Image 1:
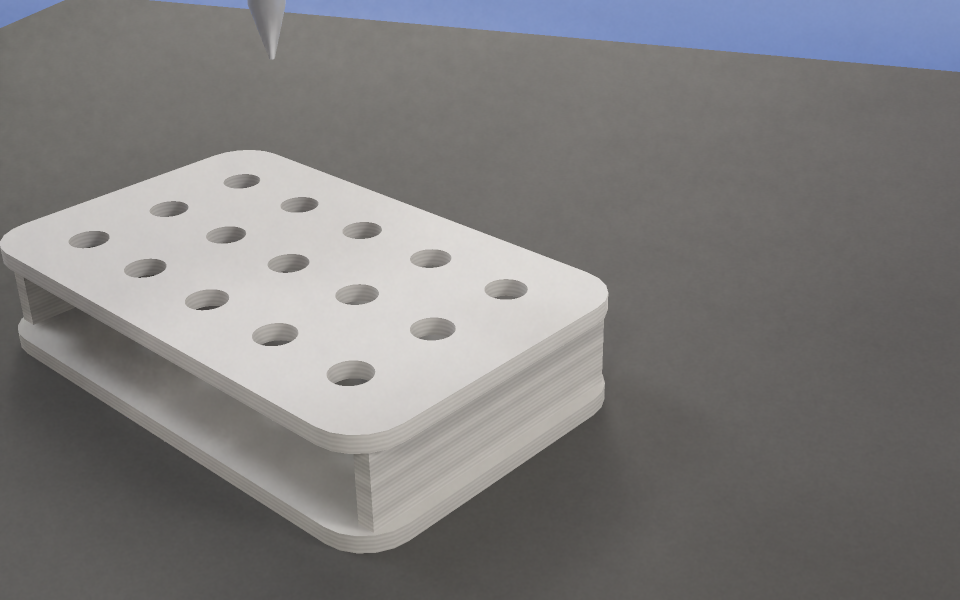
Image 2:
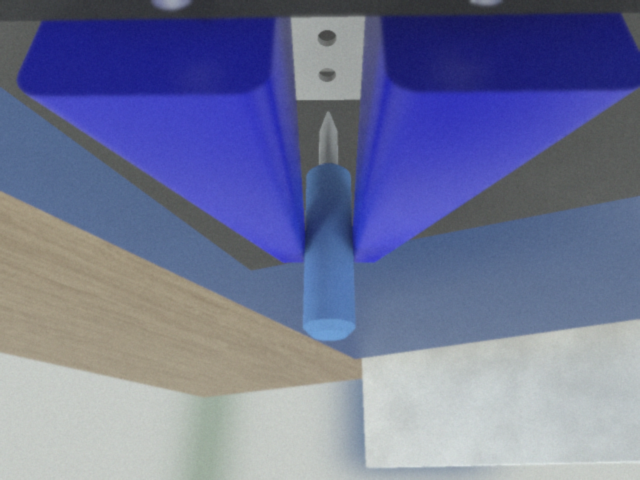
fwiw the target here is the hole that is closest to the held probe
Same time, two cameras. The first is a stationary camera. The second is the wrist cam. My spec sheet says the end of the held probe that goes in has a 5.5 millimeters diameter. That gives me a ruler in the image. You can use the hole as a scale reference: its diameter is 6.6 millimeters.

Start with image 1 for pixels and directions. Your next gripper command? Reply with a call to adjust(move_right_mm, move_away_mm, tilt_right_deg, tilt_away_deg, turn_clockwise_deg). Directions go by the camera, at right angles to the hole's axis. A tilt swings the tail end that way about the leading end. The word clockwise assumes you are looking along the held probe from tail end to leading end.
adjust(-0.4, -0.7, 0, 0, 0)
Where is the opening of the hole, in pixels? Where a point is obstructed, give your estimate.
(288, 263)
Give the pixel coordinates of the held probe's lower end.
(272, 58)
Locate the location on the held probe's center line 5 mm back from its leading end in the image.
(268, 25)
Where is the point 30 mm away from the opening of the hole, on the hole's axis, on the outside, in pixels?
(271, 81)
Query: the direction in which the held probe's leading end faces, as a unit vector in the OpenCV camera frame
[0.02, 0.88, 0.47]
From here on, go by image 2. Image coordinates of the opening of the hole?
(327, 38)
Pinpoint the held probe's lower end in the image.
(328, 112)
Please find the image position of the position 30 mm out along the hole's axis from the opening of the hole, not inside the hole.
(327, 102)
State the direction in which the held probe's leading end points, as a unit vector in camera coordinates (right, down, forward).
[0.01, -0.88, 0.48]
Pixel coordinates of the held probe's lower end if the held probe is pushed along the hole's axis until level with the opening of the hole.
(328, 40)
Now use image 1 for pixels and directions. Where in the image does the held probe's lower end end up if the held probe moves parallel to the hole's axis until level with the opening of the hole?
(291, 260)
